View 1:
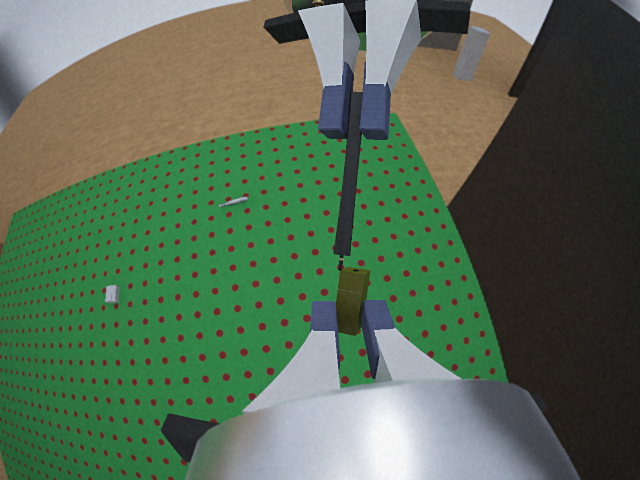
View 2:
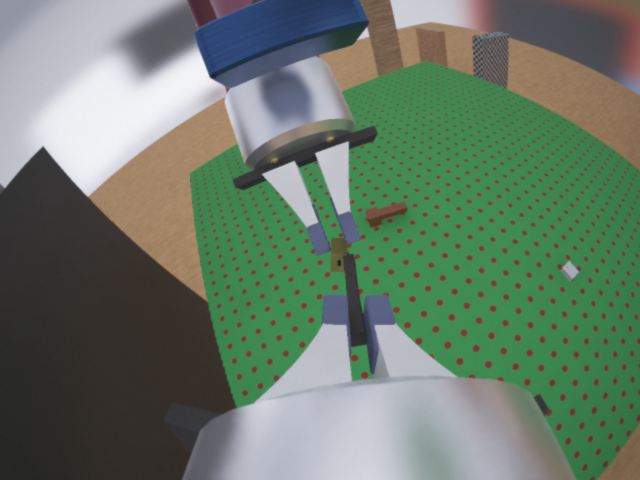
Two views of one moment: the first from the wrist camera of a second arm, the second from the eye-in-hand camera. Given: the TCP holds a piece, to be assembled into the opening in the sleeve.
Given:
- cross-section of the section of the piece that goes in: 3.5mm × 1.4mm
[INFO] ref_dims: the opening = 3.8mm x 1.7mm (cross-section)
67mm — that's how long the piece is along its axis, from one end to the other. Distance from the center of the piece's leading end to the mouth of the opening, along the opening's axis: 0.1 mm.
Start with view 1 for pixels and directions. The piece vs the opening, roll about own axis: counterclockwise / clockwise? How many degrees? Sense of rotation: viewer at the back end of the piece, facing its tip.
Can't tell exactly from this view: somewhere between 3 degrees clockwise and 38 degrees counterclockwise. A closer look or another angle would help.
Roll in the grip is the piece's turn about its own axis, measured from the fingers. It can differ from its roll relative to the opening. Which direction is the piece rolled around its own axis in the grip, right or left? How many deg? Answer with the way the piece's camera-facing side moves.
Can't tell exactly from this view: probably between 8 degrees right and 49 degrees right. I'd look again from closer, or from another side.
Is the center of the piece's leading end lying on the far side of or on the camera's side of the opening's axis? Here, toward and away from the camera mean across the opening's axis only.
Camera's side
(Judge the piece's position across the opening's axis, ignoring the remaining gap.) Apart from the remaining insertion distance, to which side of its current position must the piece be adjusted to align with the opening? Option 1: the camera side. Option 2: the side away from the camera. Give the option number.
2
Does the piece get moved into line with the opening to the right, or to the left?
right
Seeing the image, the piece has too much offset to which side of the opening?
The left
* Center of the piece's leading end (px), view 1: (340, 269)
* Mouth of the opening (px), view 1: (355, 270)
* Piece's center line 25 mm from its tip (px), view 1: (347, 201)
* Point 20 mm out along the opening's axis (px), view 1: (362, 217)
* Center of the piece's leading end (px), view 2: (348, 255)
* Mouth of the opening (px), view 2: (339, 263)
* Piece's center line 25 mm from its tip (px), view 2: (351, 278)
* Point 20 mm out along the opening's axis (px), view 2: (340, 281)
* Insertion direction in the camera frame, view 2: [0.04, -0.36, 0.93]
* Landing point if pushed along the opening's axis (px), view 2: (348, 255)
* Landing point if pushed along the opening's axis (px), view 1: (340, 270)
